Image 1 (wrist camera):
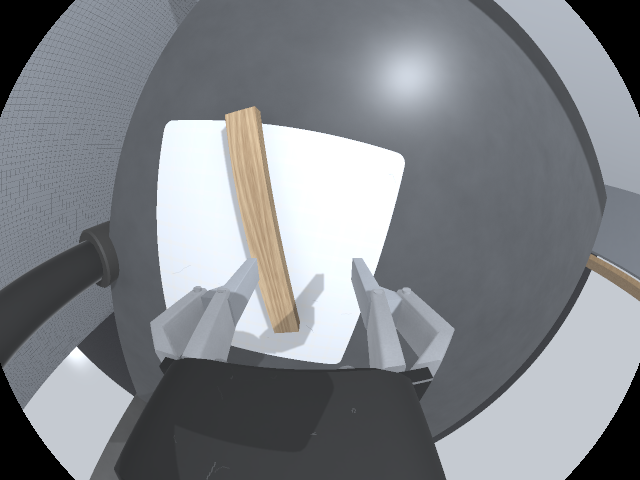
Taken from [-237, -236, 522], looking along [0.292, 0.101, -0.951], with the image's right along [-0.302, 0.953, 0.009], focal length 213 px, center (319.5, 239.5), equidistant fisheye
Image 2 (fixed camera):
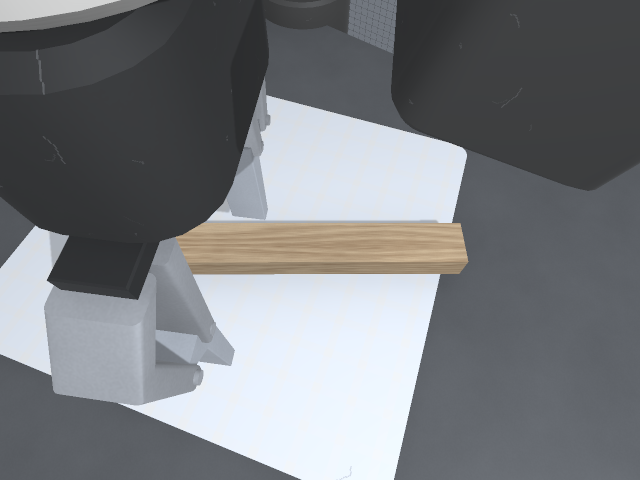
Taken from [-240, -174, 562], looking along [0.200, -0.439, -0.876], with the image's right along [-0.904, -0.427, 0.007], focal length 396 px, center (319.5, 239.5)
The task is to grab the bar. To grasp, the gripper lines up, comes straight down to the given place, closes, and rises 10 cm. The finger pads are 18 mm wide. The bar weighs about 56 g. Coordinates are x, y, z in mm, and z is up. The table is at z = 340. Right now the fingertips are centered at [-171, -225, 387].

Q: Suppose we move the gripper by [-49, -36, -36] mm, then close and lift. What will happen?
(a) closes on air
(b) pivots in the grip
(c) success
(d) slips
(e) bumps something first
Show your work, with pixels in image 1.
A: Open fingertips: [241, 185] and [323, 182]
Their height above the table: 11 mm
Way in: a finger hits the bar at [239, 196].
Answer: e

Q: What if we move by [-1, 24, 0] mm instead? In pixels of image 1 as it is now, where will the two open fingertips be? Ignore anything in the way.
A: [290, 278] and [382, 277]

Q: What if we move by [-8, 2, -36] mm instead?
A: [273, 243] and [351, 243]
